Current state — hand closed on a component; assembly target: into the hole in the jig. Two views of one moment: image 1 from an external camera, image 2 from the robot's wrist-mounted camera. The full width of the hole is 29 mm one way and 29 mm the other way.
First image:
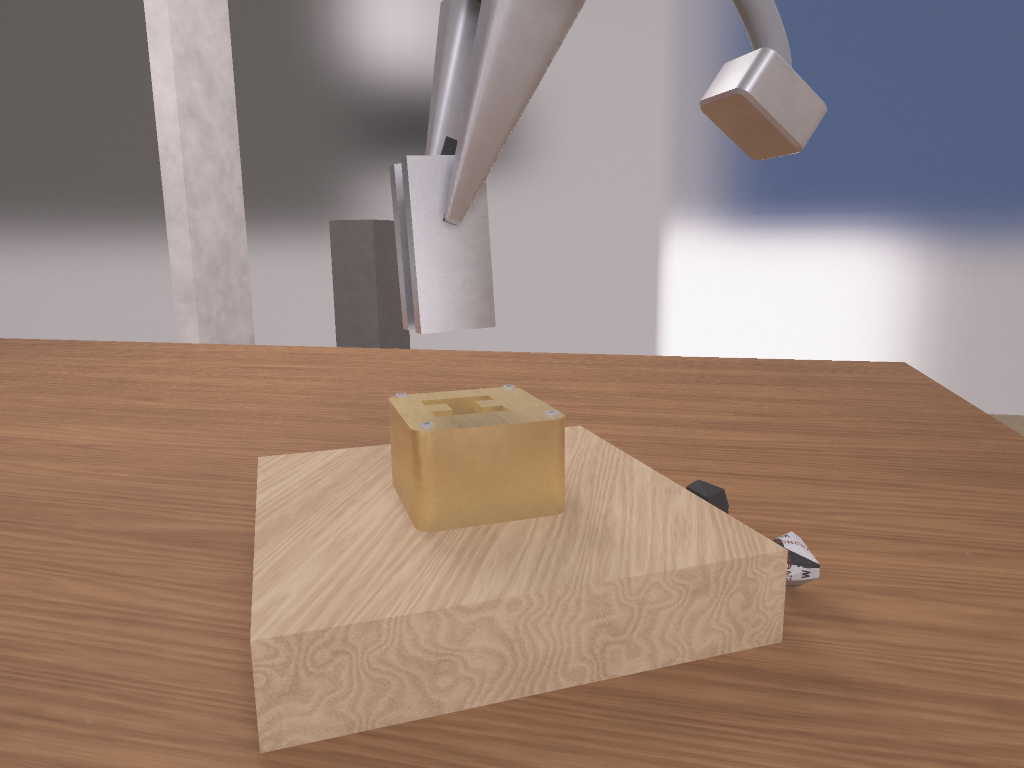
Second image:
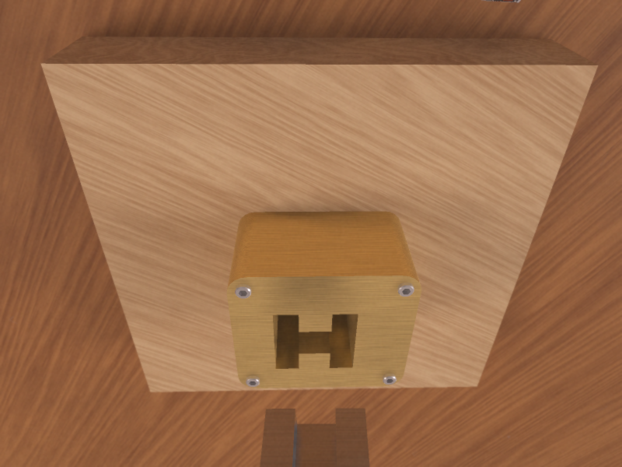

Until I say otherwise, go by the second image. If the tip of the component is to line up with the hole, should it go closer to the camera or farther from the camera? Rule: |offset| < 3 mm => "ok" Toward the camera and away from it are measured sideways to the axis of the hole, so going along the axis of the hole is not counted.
closer
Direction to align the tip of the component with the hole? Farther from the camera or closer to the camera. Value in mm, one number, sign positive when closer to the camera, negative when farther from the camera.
5.3
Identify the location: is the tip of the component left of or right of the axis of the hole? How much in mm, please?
left, 0.5 mm
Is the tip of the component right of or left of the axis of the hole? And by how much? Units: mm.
left, 0.5 mm
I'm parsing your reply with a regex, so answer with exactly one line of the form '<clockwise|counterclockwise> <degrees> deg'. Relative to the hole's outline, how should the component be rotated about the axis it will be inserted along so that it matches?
clockwise 3 deg
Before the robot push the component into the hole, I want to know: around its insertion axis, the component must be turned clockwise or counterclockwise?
Clockwise
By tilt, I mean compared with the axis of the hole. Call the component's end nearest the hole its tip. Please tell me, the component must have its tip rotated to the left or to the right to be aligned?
To the left.
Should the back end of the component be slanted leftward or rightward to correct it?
It should be slanted rightward.
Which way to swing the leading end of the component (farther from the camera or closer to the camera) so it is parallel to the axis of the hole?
farther
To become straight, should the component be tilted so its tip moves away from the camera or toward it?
It should be tilted so its tip moves away from the camera.
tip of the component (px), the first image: (448, 328)
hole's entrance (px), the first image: (463, 405)
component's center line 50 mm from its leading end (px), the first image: (438, 195)
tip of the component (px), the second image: (317, 433)
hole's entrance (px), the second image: (314, 342)
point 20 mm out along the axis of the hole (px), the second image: (317, 391)
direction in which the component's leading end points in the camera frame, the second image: [0.02, -0.62, 0.78]
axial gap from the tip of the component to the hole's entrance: 31.1 mm
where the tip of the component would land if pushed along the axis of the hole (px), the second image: (314, 352)
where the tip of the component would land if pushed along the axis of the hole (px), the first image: (450, 406)
